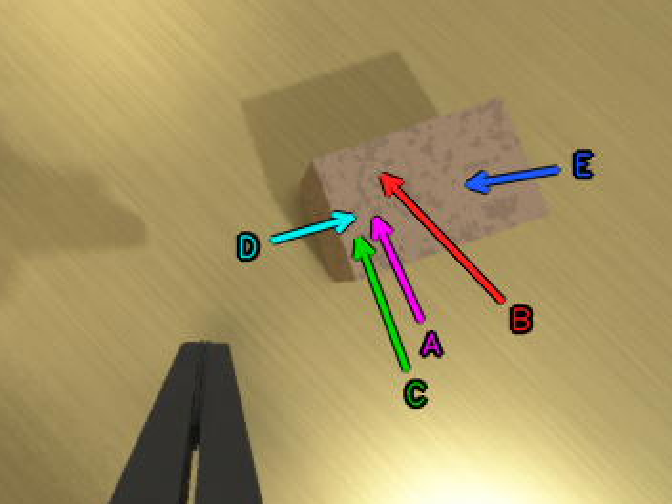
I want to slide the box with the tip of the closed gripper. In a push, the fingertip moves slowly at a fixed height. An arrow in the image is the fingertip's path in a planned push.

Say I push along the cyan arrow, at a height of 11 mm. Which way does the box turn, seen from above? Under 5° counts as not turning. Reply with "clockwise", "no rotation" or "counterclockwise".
no rotation
